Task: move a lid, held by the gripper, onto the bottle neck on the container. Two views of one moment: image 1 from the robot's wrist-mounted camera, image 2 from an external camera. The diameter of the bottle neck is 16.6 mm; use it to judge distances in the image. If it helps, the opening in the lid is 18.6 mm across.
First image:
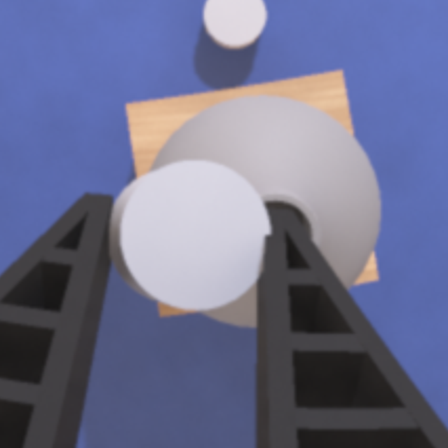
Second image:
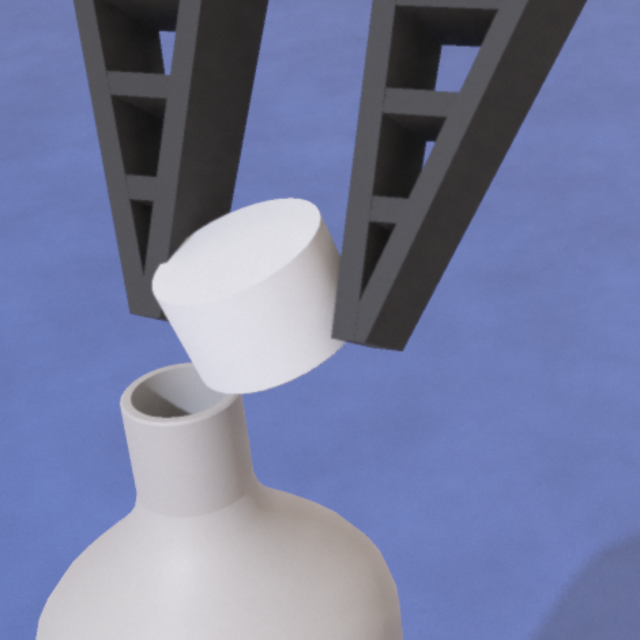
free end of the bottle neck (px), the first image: x=274, y=237
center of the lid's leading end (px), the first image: x=175, y=236
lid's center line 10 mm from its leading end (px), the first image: x=190, y=235
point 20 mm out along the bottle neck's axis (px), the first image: x=284, y=254
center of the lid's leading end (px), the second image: x=282, y=338
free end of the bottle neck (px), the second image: x=180, y=391
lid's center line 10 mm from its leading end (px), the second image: x=250, y=277
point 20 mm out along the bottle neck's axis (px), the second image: x=158, y=261
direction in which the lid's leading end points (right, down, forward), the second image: [0.35, 0.81, 0.47]
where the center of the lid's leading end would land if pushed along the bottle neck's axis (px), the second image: x=291, y=408
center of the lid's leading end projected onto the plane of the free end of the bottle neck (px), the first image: x=178, y=228
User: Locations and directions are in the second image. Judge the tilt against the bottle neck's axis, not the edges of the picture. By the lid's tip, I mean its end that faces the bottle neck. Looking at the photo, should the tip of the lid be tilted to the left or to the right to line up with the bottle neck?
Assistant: To the left.
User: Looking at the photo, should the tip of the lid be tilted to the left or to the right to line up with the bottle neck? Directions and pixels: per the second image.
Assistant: To the left.
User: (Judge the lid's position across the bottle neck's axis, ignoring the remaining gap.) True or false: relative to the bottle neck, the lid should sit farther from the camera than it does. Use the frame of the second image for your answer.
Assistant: True
